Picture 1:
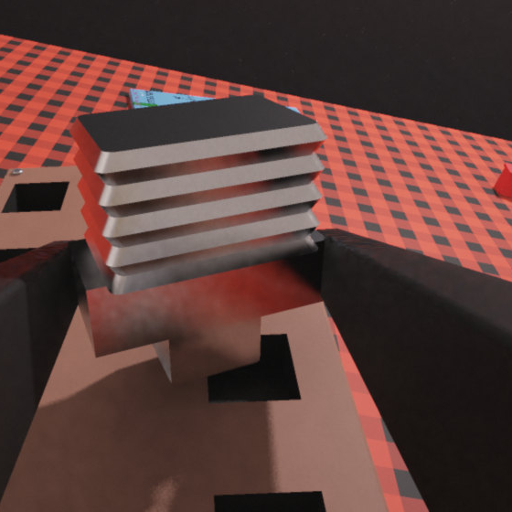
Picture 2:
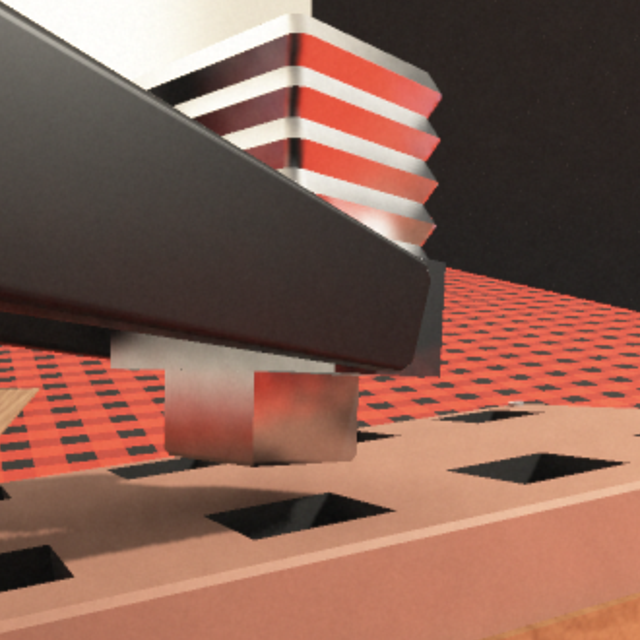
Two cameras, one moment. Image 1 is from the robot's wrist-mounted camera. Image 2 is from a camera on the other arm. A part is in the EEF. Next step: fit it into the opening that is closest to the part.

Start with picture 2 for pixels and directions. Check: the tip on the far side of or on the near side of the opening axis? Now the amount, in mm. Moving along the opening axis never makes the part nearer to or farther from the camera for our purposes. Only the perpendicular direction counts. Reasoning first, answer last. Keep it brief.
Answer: Picture 2: tip at (260, 458), opening at (295, 513)
Picture 1: tip at (200, 348), opening at (250, 366)
Let g be the gap along the axis, d the offset away from picture 2's camera, and s the offset to the right in picture 2
s ≈ -4.7 mm
In picture 2 it looks 9.7 mm out along the axis: 0.98 g + 0.2 d = 9.7
In picture 1 it looks -12.9 mm across the axis (right is positive): -0.97 d + 0.25 s = -12.9
Solving: g = 7.4 mm, d = 12.1 mm
Answer: Far side, 12.1 mm

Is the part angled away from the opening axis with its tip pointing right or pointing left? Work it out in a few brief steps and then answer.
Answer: Tip at (260, 458)
50 mm back along its center line: (266, 141)
If it were straight, that would be at (223, 137)
The difference has a component of 42.6 px right
At about 6.44 px/mm, that's 42.6 / 6.44 = 6.6 mm
Its rear end leans asin(6.6 / 50) = 8° that way, so its tip points left
Answer: Left

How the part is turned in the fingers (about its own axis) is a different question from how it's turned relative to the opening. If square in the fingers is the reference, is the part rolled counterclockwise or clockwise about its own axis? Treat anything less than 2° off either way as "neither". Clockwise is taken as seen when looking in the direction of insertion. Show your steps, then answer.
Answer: Across its tip, its midline runs from (208, 461) to (306, 455)
Square in the fingers, that would run from (198, 458) to (318, 457)
So it's rolled about 19° counterclockwise
Answer: Counterclockwise

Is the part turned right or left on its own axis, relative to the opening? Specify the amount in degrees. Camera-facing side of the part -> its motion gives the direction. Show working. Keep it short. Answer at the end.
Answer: Across its tip, its midline runs from (208, 461) to (306, 455)
Matched to the opening, that would run from (198, 458) to (318, 457)
So it's rolled about 19° right
Answer: Right, 19°

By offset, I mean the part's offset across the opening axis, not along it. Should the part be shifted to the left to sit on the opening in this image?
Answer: No

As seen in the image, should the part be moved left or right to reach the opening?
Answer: Right

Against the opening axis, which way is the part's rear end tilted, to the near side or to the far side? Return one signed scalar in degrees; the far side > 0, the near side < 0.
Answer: 3
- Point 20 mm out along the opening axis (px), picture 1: (252, 309)
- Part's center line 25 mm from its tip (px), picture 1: (197, 262)
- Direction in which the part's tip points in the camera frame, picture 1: [0.03, 0.88, 0.47]
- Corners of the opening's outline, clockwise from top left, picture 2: (202, 515), (329, 492), (397, 510), (254, 540)
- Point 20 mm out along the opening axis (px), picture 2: (281, 382)
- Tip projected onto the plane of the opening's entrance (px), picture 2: (265, 502)
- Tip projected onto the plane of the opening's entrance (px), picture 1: (200, 367)
